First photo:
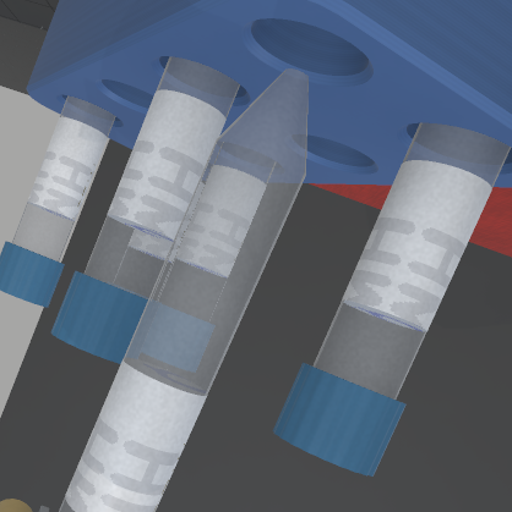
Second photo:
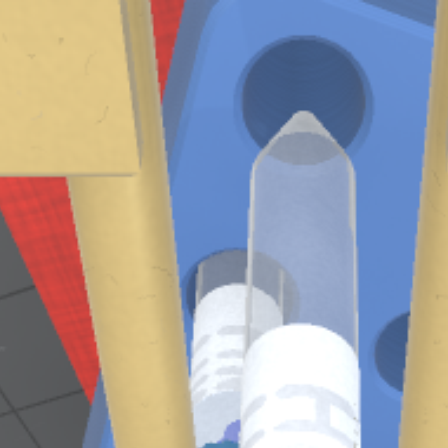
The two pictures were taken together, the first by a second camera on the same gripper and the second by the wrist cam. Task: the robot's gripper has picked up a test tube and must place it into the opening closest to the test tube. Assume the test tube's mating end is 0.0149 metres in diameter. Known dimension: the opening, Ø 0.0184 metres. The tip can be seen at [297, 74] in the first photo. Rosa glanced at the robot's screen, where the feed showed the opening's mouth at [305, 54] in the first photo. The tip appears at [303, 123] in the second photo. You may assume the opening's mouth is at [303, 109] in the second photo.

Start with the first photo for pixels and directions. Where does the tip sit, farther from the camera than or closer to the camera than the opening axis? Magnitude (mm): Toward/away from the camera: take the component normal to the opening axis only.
Farther, 0.3 mm

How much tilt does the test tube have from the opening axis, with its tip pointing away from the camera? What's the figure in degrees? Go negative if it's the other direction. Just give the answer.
-2.9

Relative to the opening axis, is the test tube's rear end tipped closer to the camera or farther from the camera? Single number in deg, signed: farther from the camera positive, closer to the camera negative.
2.9

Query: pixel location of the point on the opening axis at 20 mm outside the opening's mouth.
[252, 179]

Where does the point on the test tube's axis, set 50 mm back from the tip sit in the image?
[167, 371]

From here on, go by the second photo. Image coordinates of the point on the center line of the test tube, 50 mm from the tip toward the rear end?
[300, 367]

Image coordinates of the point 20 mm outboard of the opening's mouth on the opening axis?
[303, 191]

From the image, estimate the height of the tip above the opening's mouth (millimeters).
2.9 mm

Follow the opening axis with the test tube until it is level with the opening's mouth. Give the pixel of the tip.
[303, 111]

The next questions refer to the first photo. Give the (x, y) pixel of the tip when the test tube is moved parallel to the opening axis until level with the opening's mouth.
[304, 55]
